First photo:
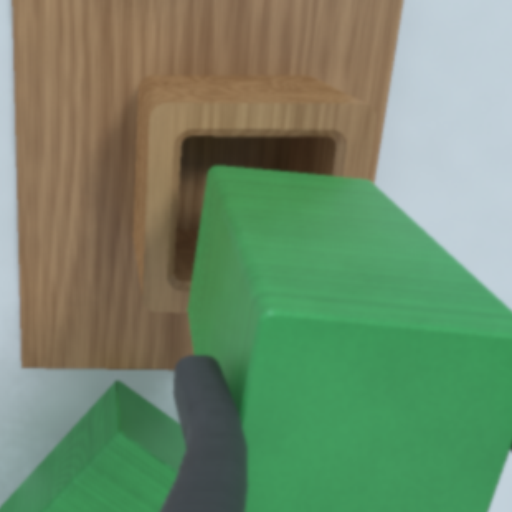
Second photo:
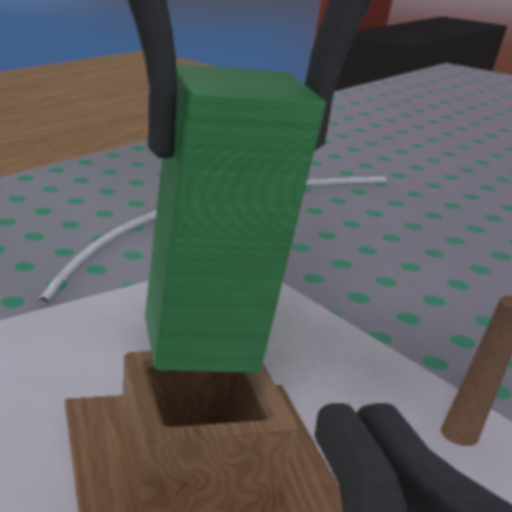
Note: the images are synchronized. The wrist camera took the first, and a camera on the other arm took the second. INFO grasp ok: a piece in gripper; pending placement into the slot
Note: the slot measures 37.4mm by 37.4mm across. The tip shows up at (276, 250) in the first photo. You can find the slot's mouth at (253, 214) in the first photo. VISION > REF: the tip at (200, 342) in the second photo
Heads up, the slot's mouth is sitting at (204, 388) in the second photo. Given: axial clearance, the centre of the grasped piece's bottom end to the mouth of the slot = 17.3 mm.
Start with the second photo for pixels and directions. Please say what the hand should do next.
Tilt the piece's back end 2.8° left, pivoting on its tip. Twist it 4.2° counterclockwise, as seen from its back end. Move the piece 4 mm right and 3 mm towards the camera. Then guide it straight in.

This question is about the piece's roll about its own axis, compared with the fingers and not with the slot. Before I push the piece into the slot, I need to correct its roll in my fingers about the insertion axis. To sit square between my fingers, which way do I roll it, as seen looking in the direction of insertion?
Counterclockwise

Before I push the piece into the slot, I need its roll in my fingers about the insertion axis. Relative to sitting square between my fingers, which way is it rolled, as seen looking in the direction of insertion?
Clockwise
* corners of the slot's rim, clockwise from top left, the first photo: (182, 137), (340, 138), (319, 285), (173, 283)
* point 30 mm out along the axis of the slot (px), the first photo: (278, 252)
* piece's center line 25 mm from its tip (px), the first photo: (295, 288)
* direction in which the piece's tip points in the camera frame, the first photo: [0.08, -0.42, 0.91]
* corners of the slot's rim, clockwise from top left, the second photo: (145, 362), (239, 357), (269, 416), (164, 423)
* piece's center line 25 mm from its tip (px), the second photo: (210, 279)
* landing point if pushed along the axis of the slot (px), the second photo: (195, 382)
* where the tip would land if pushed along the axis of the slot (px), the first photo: (262, 228)

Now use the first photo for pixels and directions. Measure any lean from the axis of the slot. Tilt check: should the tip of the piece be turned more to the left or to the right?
left

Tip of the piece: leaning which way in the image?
Right

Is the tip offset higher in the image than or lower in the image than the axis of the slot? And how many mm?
4 mm lower

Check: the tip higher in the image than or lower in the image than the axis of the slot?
lower
